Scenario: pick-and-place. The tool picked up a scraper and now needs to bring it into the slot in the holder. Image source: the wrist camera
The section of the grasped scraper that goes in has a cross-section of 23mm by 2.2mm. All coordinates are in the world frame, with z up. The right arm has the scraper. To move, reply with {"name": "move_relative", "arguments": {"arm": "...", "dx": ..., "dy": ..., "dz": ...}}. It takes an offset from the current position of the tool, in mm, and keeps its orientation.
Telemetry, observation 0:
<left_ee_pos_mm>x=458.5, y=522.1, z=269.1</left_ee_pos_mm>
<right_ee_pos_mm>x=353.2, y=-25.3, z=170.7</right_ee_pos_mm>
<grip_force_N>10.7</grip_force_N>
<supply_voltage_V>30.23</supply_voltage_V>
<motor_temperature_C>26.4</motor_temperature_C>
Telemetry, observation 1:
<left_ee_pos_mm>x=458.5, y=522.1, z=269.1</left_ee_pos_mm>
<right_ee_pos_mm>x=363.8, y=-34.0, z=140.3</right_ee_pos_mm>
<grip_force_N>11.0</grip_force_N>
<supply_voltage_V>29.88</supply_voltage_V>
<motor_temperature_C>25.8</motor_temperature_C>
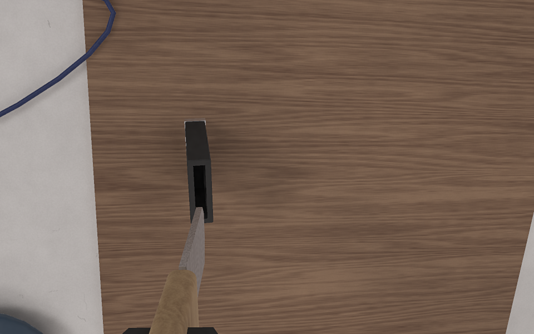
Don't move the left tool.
{"name": "move_relative", "arguments": {"arm": "left", "dx": 0.0, "dy": 0.0, "dz": 0.0}}
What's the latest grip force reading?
11.0 N
